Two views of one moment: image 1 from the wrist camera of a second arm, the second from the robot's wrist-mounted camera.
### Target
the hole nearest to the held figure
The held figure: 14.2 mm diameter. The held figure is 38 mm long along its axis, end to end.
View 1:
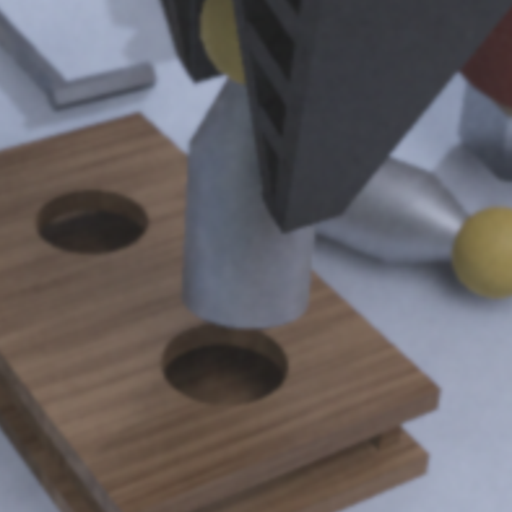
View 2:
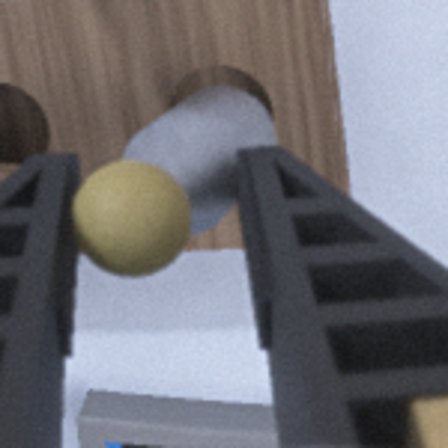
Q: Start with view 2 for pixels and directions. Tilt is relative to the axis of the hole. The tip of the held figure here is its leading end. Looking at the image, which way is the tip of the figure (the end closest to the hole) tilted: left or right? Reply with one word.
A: right
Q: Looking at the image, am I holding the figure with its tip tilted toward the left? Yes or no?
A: No
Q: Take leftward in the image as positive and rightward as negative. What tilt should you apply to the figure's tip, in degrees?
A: 11°
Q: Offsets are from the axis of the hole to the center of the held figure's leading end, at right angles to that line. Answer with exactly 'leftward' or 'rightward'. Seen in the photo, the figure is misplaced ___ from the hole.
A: rightward
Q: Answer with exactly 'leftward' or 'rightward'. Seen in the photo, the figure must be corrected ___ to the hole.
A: leftward
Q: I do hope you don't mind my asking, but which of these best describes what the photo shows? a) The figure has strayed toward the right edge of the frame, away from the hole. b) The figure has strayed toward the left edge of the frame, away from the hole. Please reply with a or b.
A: a
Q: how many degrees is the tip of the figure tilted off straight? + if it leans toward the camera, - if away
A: -2°
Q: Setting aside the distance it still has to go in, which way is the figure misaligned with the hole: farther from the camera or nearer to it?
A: Nearer
